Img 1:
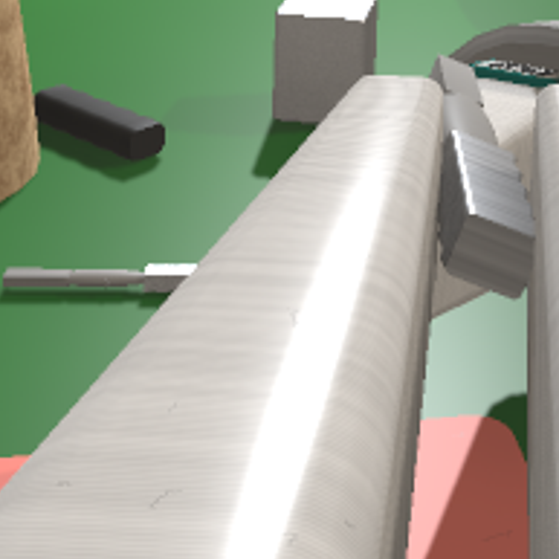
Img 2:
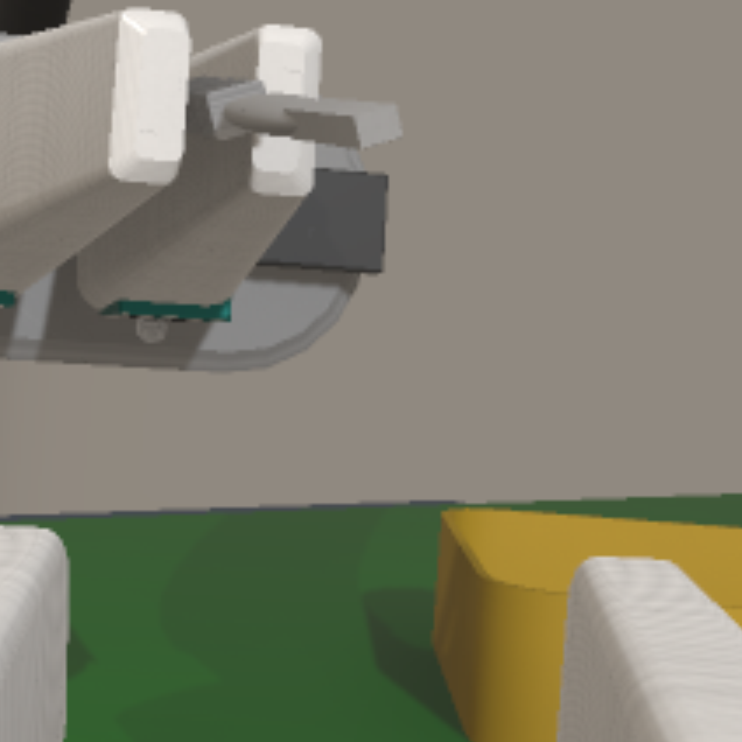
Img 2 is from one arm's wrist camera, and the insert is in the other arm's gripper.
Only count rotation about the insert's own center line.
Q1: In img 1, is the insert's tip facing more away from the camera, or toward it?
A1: away
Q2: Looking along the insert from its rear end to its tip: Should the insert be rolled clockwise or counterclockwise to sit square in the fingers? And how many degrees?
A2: counterclockwise, 20°
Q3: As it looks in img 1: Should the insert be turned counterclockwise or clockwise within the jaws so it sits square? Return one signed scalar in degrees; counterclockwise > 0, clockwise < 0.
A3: 20
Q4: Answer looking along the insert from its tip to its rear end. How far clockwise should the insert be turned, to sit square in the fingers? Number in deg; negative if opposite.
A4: 20
